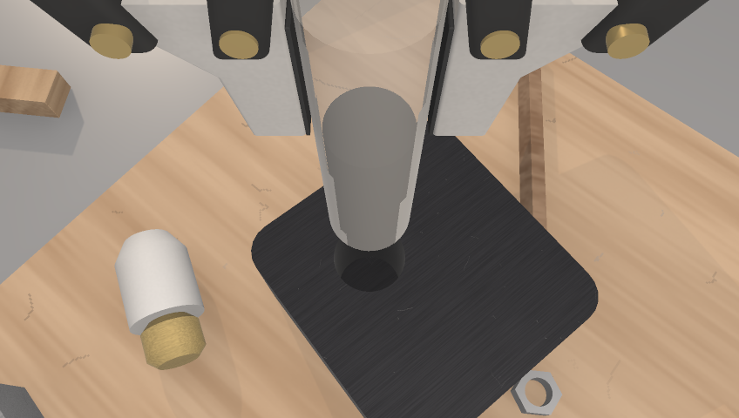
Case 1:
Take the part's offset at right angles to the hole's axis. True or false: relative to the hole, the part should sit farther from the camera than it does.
False
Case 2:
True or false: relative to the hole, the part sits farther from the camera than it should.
True
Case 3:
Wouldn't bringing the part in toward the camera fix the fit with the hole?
Yes
